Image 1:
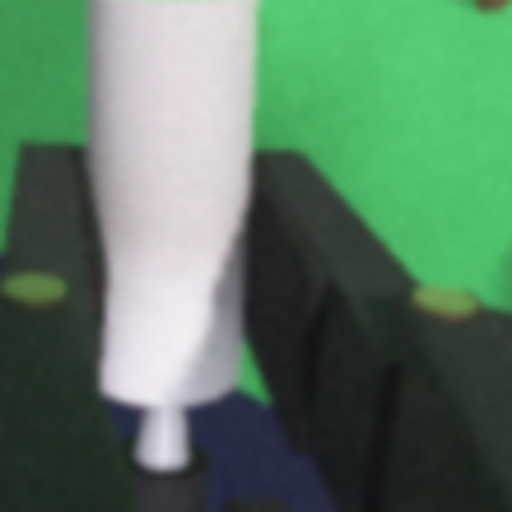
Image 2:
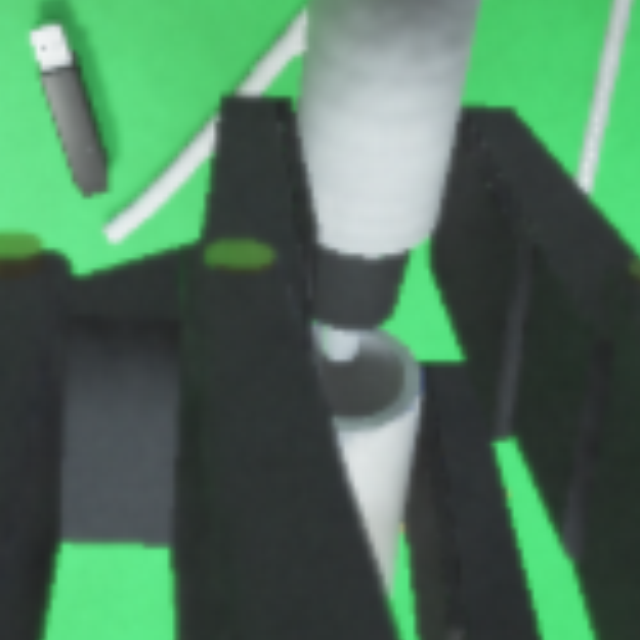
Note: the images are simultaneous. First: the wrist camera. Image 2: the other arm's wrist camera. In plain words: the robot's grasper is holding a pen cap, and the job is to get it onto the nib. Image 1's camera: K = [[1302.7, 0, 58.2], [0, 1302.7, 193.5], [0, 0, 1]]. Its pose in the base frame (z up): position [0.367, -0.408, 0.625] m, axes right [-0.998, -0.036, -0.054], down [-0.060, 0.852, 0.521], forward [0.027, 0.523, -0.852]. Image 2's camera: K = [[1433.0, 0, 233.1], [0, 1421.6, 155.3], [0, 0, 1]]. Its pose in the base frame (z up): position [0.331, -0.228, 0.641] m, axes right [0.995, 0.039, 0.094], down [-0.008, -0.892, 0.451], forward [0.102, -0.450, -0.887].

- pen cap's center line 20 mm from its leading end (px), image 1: (166, 195)
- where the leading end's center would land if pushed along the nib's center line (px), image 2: (348, 356)
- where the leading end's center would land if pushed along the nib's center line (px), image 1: (159, 393)
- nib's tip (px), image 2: (339, 349)
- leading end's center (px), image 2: (345, 373)
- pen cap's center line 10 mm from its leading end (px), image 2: (340, 431)
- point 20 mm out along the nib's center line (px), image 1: (181, 217)
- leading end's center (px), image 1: (161, 370)

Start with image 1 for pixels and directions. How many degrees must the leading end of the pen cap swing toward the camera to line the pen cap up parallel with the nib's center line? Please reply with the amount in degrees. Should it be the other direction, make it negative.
0
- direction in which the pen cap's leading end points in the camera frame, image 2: [0.01, -0.77, -0.64]
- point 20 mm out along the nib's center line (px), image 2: (321, 465)

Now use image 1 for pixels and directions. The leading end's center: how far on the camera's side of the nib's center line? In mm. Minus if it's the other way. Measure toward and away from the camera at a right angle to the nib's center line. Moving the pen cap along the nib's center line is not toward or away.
1.1
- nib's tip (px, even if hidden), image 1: (166, 389)

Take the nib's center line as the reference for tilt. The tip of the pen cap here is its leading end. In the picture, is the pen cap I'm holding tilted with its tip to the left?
No

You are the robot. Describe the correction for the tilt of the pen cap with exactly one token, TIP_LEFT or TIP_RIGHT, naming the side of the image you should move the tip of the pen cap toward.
TIP_LEFT

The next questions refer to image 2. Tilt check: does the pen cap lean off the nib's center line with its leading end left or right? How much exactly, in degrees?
3 deg left

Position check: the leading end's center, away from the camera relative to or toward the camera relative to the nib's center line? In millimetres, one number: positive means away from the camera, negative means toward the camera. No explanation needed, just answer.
-0.8

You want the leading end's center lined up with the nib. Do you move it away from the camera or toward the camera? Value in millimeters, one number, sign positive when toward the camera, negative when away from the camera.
-0.8
